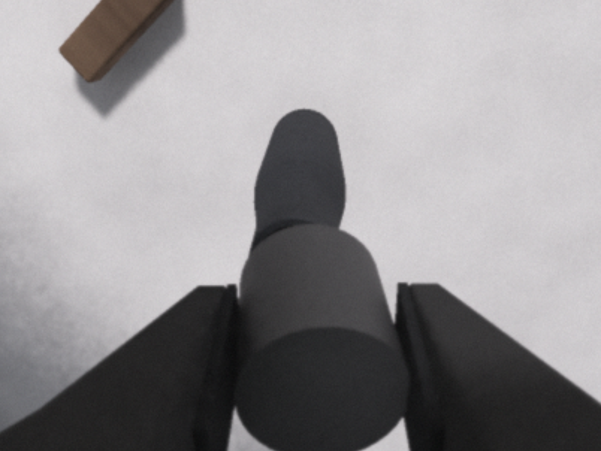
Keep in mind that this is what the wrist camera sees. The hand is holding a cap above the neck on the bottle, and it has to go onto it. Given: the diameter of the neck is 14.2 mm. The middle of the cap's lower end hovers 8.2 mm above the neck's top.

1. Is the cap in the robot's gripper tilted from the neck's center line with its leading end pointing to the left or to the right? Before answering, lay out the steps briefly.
Leading end at (309, 286)
20 mm back along its center line: (320, 378)
If it were straight, that would be at (307, 355)
The difference has a component of 14.1 px to the right
At about 8.83 px/mm, that's 14.1 / 8.83 = 1.6 mm
Its tail end leans asin(1.6 / 20) = 5° that way, so its leading end points to the left
Final answer: Left
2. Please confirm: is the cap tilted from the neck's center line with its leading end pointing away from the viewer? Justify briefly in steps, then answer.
If it were straight, the cap would be seen about 23° from end-on
It's seen about 32° from end-on
Its tail end leans 32 - 23 = 9° away from the viewer, so its leading end points toward the viewer
Final answer: No
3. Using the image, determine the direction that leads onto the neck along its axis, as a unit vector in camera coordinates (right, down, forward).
[0.04, -0.46, 0.89]
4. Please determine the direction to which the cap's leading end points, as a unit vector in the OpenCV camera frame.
[-0.04, -0.60, 0.80]
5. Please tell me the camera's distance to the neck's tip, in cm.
9.6 cm
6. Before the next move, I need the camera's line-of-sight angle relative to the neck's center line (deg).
21°
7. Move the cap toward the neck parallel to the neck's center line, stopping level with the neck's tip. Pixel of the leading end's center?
(309, 265)
